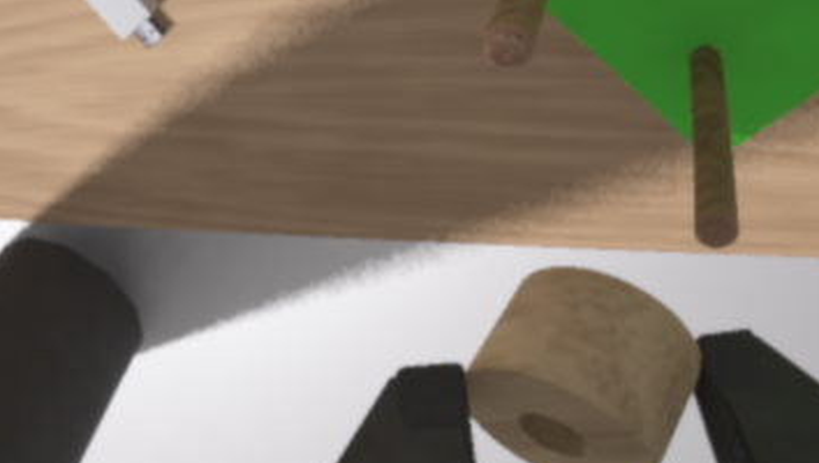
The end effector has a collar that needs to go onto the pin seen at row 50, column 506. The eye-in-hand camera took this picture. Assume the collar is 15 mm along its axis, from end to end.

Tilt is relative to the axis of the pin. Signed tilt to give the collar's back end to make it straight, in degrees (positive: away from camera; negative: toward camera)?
-8.7°
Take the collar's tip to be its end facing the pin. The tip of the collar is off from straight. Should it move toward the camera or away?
away
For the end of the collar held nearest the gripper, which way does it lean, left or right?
left
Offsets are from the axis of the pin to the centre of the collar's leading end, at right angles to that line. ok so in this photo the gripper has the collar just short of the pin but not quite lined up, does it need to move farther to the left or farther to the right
farther to the left
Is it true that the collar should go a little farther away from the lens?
No
